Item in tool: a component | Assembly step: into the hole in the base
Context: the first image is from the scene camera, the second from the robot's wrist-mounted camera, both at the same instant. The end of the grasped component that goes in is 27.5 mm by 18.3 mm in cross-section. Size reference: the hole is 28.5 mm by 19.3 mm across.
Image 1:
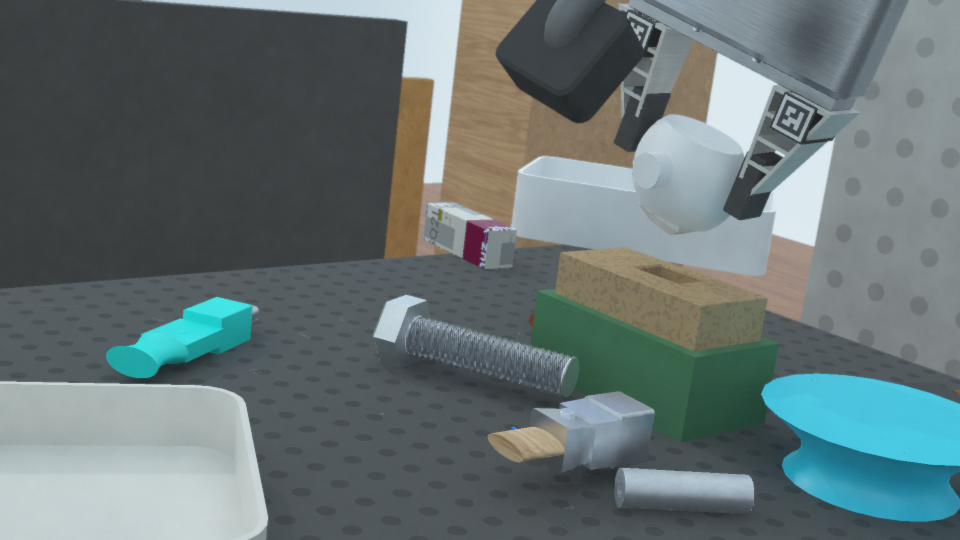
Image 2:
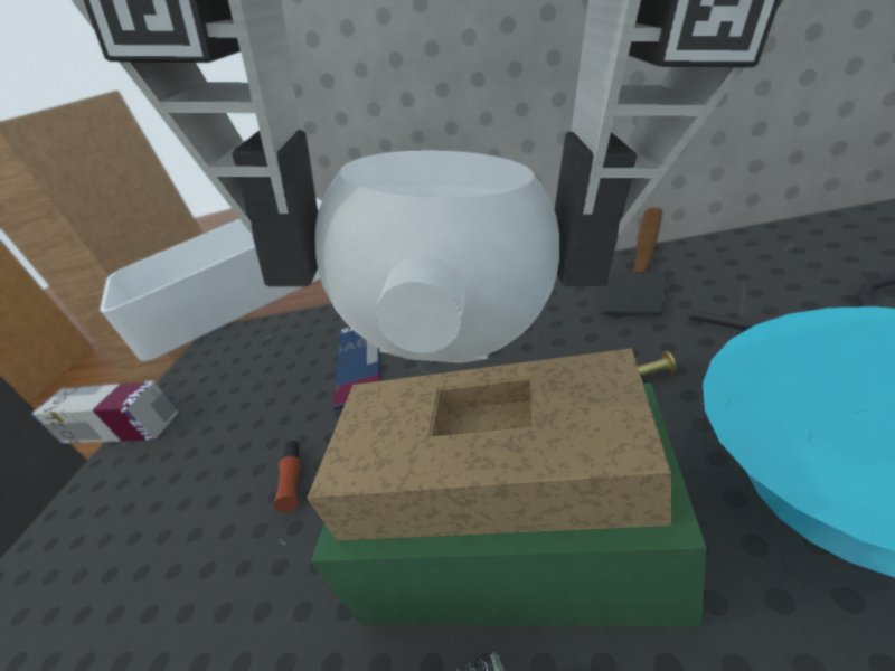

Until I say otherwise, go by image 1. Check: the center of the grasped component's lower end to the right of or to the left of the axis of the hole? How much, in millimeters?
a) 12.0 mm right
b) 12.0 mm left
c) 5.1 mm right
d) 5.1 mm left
d
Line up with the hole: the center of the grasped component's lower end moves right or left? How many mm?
5.1 mm right
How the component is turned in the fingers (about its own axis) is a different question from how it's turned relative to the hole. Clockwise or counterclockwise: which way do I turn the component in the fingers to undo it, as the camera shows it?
counterclockwise
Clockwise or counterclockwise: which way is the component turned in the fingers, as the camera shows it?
clockwise
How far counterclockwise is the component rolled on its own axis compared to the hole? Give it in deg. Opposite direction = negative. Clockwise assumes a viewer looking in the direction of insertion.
+1
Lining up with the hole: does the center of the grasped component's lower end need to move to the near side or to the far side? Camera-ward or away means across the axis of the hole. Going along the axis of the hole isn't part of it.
Near side
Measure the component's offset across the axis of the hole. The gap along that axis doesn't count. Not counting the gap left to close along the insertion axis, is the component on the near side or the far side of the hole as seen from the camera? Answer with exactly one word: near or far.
far
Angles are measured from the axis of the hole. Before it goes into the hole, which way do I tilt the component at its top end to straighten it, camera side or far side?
Far side
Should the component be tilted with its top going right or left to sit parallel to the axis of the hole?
Left
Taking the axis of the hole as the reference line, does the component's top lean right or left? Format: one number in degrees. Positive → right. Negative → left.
+12
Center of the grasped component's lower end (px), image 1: (666, 227)
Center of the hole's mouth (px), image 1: (669, 273)
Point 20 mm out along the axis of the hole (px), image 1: (676, 232)
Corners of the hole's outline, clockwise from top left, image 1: (634, 267), (662, 264), (705, 280), (678, 283)
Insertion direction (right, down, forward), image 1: [-0.12, 0.96, 0.25]
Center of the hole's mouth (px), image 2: (481, 404)
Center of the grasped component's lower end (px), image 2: (437, 351)
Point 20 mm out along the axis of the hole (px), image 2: (465, 352)
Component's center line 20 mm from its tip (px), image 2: (436, 288)
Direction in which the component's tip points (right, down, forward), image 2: [-0.01, 0.81, 0.59]
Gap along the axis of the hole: 20.6 mm
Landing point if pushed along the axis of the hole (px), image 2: (455, 404)
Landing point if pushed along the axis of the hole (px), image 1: (659, 268)
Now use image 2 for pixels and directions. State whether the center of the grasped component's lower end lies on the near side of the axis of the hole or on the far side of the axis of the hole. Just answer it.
Far side
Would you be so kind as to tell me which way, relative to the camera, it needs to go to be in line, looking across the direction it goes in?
Toward the camera
